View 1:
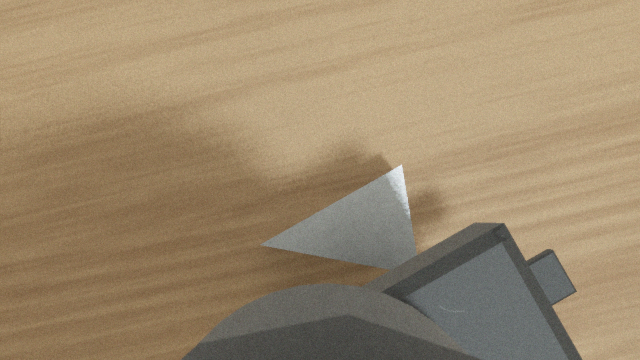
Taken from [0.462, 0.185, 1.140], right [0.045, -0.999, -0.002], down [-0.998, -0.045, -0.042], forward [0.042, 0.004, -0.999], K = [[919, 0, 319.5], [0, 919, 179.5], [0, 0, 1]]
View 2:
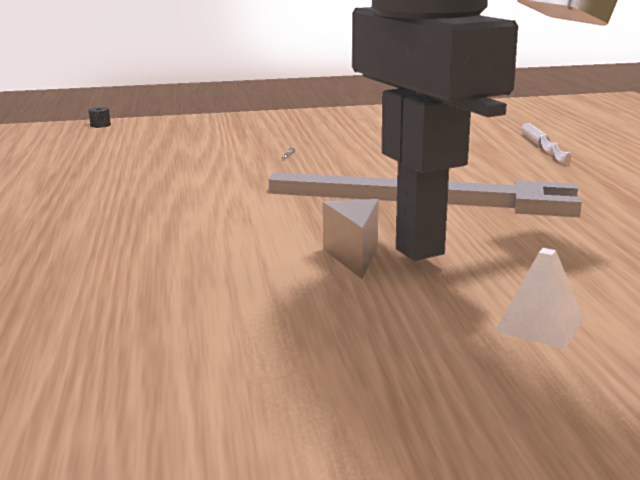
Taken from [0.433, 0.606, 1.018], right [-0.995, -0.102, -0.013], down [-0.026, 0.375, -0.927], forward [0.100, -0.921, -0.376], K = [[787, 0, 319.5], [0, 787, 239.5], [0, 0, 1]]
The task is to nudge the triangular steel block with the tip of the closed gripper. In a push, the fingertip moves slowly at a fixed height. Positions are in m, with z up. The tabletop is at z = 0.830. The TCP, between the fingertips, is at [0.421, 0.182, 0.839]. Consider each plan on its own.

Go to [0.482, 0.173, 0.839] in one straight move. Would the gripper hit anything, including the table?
Yes.

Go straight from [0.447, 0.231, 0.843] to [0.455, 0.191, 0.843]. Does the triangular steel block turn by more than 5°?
No.

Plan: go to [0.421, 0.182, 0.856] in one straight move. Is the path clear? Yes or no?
Yes

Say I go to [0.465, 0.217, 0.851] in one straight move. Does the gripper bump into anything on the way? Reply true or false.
true

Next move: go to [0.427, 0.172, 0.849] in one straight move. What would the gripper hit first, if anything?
Nothing

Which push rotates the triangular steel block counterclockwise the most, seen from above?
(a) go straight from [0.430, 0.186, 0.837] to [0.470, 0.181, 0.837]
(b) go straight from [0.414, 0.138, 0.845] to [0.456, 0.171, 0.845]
(b)

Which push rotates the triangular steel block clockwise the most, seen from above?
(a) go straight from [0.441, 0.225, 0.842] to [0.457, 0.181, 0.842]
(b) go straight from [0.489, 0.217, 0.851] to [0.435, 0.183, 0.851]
(a)
